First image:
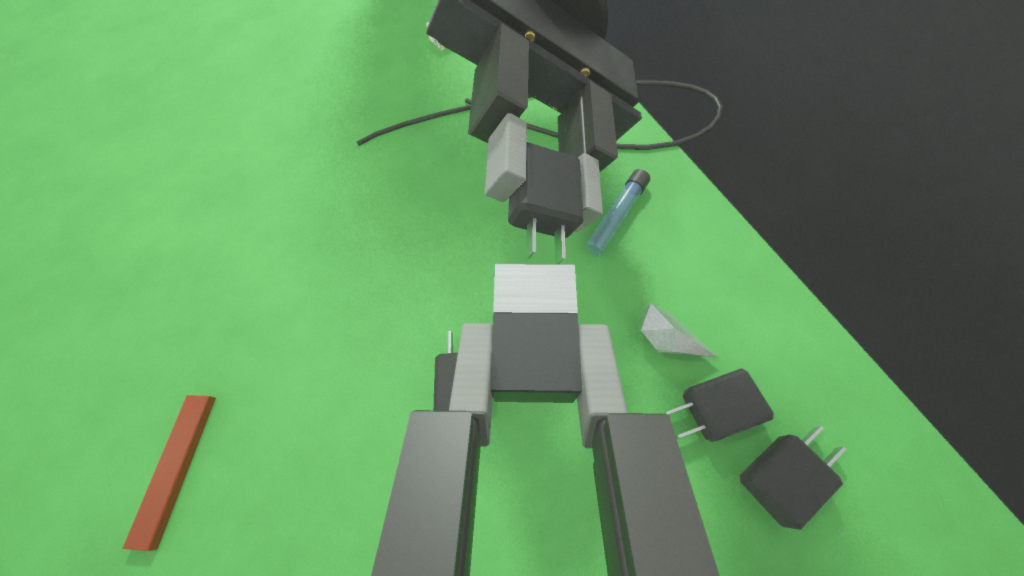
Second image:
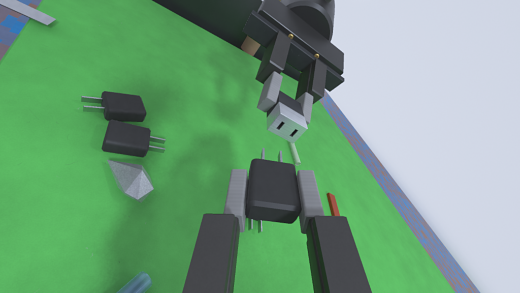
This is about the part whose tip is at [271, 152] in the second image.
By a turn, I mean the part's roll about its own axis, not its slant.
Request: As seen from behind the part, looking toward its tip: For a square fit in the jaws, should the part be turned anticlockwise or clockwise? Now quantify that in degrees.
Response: 11° anticlockwise

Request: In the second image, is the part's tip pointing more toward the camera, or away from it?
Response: Away

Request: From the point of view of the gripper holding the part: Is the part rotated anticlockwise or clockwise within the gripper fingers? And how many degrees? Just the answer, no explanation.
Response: 11° clockwise

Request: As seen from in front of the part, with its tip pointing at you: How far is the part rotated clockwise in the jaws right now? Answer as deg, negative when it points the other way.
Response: -11
